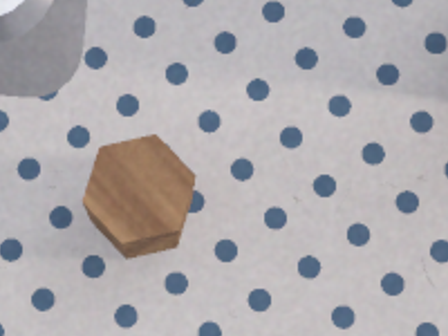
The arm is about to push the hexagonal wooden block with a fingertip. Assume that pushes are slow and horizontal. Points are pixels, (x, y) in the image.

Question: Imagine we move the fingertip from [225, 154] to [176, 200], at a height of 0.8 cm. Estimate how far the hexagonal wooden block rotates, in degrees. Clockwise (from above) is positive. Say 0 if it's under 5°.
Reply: 25
